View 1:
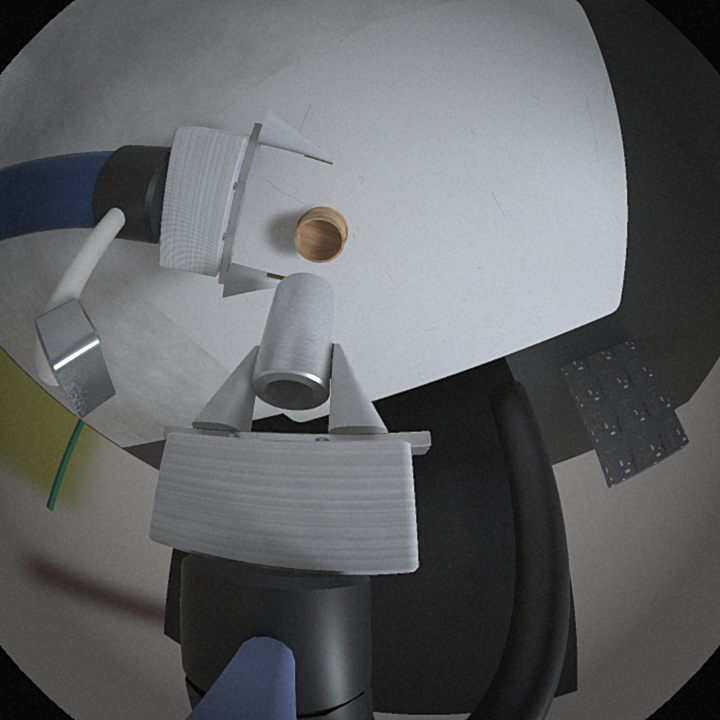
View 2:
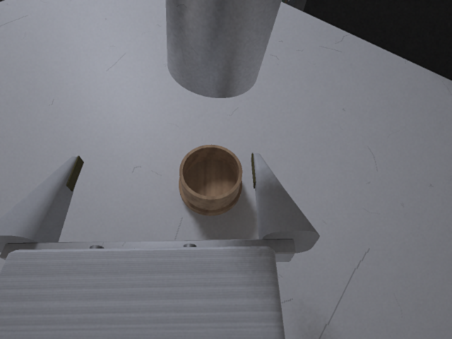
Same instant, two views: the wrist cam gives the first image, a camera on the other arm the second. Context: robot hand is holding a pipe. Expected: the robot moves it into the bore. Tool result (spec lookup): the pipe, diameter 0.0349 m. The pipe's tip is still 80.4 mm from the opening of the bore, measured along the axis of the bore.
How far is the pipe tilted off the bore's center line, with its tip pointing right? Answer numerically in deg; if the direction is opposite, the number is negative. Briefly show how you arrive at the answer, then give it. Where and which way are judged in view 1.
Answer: Tip at [305, 297]
50 mm back along its center line: [293, 369]
If it were straight, that would be at [290, 362]
The difference has a component of 4.0 px right
At about 2.21 px/mm, that's 4.0 / 2.21 = 1.8 mm
Its rear end leans asin(1.8 / 50) = 2° that way, so its tip points left
Answer: -2

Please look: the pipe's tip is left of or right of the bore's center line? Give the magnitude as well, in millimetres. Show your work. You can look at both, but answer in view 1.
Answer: Tip at [305, 297], bore at [319, 240]
Gap along the axis ≈ 80.4 mm
Pushed straight in, it lands at [320, 240]
Its miss has a component of 0.6 px right
Scale that way ≈ 1.25 px/mm
Offset = 0.6 / 1.25 = 0.5 mm
Answer: Right, 0.5 mm

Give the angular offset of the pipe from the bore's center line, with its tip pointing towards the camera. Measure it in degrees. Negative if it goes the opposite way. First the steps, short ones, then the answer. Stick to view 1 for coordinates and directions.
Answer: Tip at [305, 297]
50 mm back along its center line: [293, 369]
If it were straight, that would be at [290, 362]
The difference has a component of 7.3 px farther from the camera
At about 1.44 px/mm, that's 7.3 / 1.44 = 5.1 mm
Its rear end leans asin(5.1 / 50) = 6° that way, so its tip points closer to the camera
Answer: 6
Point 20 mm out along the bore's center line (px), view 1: [316, 251]
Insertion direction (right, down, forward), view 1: [-0.01, -0.73, 0.68]
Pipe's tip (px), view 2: [213, 66]
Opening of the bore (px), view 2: [211, 170]
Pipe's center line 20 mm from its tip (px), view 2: [221, 13]
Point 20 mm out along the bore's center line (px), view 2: [211, 153]
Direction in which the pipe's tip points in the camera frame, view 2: [-0.16, 0.53, 0.83]
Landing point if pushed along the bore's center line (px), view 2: [210, 169]

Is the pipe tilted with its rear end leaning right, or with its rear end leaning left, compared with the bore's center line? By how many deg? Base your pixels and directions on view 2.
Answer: Right, 6°

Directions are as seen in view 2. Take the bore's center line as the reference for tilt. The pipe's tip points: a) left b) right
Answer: a
